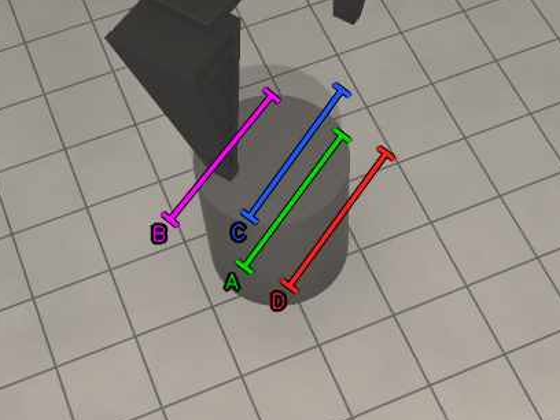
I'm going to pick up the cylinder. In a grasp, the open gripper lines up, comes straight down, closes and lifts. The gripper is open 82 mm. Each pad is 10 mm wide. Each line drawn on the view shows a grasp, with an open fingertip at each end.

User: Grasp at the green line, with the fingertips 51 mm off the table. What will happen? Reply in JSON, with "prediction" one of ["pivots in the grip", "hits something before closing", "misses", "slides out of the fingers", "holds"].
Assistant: {"prediction": "holds"}
